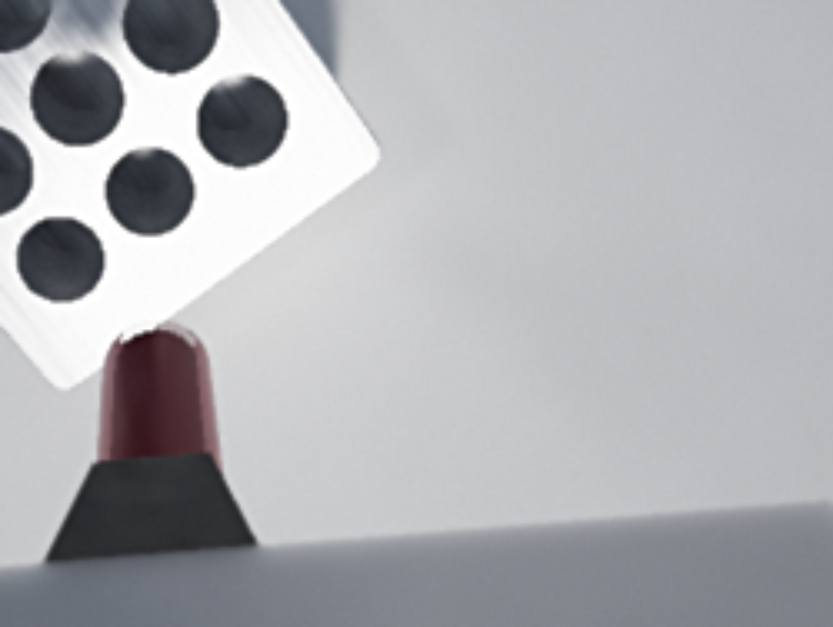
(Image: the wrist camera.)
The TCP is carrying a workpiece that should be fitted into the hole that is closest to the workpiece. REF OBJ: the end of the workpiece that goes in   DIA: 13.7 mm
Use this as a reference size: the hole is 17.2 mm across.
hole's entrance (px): [149, 192]
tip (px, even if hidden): [156, 368]
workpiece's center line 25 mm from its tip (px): [158, 450]
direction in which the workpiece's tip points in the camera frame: [-0.03, -0.45, 0.89]
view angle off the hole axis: 14°
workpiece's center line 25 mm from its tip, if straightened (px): [160, 450]
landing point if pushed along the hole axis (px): [147, 188]
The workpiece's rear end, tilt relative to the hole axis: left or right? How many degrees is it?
0°
